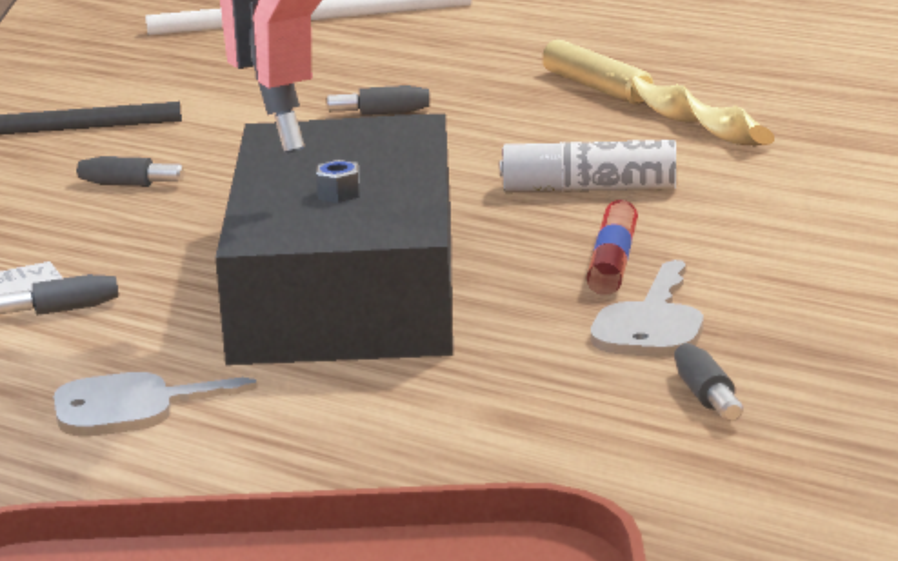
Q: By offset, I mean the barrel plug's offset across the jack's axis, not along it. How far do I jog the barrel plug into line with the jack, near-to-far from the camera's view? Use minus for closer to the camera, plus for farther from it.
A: +3.7 mm
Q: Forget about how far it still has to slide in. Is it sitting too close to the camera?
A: Yes
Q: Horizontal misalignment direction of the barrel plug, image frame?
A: left
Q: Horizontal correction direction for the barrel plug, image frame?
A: right
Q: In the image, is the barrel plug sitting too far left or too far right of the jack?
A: Left
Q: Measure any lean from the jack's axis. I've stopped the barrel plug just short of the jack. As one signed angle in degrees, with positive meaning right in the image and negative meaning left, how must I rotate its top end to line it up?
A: 11°
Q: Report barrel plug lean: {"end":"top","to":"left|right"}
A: {"end":"top","to":"left"}
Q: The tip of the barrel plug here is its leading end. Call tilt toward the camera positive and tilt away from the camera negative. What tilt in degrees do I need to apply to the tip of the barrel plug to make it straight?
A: -18°
